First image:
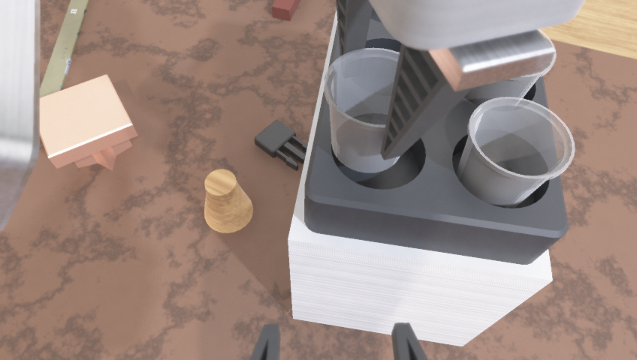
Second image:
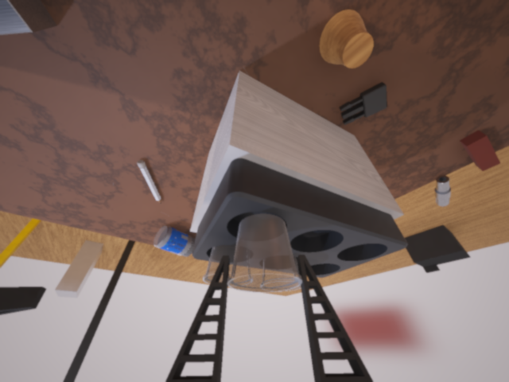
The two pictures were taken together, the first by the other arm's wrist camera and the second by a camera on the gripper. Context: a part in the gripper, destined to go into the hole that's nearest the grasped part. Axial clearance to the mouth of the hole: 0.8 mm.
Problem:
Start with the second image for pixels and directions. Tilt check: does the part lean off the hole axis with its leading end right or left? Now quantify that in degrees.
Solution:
0°
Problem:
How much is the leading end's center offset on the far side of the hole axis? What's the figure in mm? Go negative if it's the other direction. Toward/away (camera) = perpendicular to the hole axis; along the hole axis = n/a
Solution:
-3.7
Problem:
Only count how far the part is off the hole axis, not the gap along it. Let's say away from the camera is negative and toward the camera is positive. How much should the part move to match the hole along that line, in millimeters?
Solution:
-3.7 mm
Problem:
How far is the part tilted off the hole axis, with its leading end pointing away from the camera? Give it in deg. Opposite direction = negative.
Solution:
0
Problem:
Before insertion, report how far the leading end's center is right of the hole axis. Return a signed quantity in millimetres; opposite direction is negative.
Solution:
3.3
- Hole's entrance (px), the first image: (378, 149)
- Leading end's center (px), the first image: (366, 143)
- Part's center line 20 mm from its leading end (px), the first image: (373, 109)
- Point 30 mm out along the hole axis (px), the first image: (391, 95)
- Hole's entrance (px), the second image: (256, 228)
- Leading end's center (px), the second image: (262, 226)
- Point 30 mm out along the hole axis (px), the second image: (257, 279)
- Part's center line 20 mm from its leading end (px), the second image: (263, 259)
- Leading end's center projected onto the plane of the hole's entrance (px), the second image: (262, 225)
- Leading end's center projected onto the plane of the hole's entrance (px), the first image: (366, 145)
